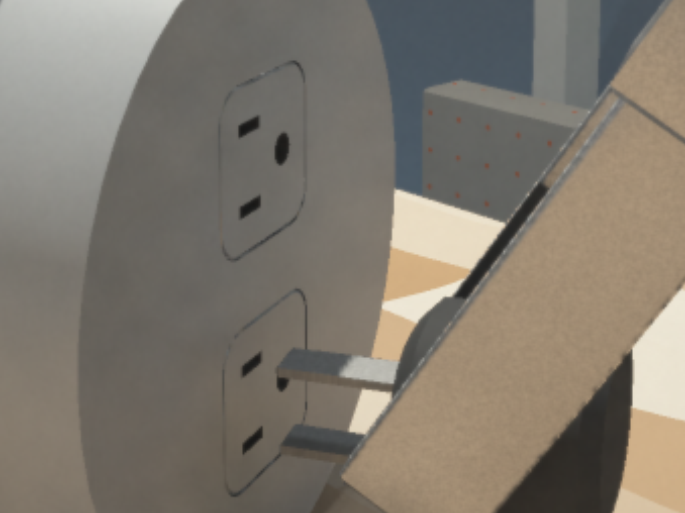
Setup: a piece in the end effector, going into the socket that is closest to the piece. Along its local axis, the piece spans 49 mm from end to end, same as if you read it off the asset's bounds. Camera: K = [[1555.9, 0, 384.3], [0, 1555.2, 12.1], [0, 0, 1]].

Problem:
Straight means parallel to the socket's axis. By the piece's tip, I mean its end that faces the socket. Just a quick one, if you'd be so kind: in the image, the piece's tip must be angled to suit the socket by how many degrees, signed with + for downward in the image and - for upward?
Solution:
-2°
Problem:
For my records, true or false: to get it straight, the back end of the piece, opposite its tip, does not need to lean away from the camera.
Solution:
True
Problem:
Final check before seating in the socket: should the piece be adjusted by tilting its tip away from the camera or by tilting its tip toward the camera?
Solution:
It should be adjusted by tilting its tip 5° away from the camera.
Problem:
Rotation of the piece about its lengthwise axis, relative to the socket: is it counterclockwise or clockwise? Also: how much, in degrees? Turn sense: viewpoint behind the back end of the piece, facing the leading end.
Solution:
Counterclockwise, 5°
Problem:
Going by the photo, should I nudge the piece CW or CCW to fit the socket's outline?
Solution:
Nudge it 5° CW.
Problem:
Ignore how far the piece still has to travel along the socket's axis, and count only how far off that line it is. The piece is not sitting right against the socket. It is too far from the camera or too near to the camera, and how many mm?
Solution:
Too near to the camera, by 10.5 mm.
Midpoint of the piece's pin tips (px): (296, 383)
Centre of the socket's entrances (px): (267, 389)
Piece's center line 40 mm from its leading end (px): (558, 420)
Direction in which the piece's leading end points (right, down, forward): [-0.95, -0.06, 0.30]
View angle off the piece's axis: 71°
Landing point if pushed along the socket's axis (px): (241, 373)
